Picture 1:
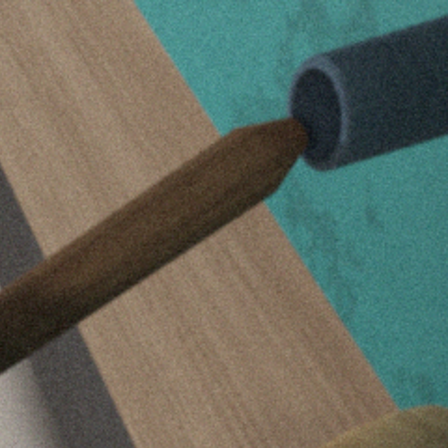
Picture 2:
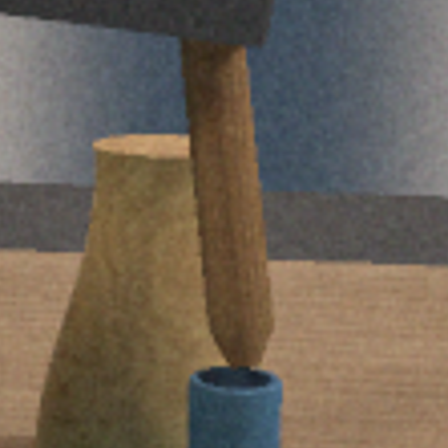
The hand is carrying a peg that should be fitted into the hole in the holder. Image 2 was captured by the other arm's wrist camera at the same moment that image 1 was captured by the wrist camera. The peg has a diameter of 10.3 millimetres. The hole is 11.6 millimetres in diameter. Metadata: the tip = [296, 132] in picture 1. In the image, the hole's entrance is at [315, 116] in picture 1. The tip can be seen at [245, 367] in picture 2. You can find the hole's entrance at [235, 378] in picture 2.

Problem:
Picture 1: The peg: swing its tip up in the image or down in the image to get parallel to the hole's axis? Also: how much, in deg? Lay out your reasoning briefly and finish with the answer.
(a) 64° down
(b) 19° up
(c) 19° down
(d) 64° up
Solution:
Tip at [296, 132]
30 mm back along its center line: [101, 265]
If it were straight, that would be at [78, 198]
The difference has a component of 71.6 px down in the image
At about 7.4 px/mm, that's 71.6 / 7.4 = 9.7 mm
Its tail end leans asin(9.7 / 30) = 19° that way, so its tip points up in the image
Answer: c

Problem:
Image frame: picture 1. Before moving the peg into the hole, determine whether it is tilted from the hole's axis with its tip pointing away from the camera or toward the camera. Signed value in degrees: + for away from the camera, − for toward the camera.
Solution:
-6

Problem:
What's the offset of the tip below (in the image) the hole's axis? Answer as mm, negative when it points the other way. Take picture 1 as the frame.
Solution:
1.3

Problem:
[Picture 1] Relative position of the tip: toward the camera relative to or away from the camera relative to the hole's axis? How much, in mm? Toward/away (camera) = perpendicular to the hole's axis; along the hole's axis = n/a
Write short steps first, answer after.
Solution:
Picture 1: tip at [296, 132], hole at [315, 116]
Picture 2: tip at [245, 367], hole at [235, 378]
Let g be the gap along the axis, d the offset away from picture 1's camera, and s the offset downward in picture 1
s ≈ 1.3 mm
In picture 1 it looks 2.3 mm out along the axis: 0.87 g + 0.49 d = 2.3
In picture 2 it looks 1.5 mm across the axis (right is positive): 0.75 d - 0.66 s = 1.5
Solving: g = 0.9 mm, d = 3.1 mm
Answer: away, 3.1 mm

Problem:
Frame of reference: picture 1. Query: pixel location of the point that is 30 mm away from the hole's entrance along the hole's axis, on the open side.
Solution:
[89, 184]

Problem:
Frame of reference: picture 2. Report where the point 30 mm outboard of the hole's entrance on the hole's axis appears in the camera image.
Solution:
[242, 183]

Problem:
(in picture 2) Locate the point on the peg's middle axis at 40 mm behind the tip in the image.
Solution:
[218, 111]

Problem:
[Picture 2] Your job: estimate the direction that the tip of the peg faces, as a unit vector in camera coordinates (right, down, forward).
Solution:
[0.09, 0.99, -0.14]

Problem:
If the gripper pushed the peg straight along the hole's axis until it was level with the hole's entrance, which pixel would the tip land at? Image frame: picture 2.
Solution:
[245, 373]

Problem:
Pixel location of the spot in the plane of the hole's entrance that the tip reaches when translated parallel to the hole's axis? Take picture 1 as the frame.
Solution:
[303, 130]

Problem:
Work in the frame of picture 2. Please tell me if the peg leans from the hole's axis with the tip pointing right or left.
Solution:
right
